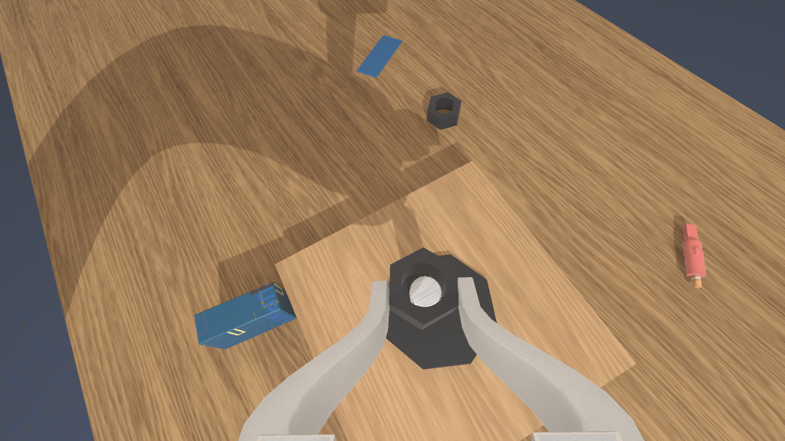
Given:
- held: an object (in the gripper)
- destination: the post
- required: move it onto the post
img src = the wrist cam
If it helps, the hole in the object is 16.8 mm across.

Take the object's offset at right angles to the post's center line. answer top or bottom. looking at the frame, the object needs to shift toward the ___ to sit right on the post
top
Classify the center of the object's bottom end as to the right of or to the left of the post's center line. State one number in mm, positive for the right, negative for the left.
-1.9
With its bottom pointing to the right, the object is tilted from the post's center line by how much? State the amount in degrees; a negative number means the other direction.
-4
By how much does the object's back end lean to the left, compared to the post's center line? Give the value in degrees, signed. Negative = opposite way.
-4
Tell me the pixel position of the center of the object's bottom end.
[421, 292]
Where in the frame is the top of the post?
[425, 291]
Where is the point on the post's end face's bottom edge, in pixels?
[425, 306]
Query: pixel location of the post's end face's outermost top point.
[424, 276]
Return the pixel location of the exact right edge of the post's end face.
[440, 291]
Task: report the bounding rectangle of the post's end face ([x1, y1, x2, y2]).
[410, 277, 440, 306]
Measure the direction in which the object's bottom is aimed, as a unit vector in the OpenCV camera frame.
[0.01, 0.42, 0.91]
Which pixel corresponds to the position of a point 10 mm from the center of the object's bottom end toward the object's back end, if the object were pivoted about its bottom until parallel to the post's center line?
[421, 286]
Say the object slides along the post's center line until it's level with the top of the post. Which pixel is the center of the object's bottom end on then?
[421, 306]
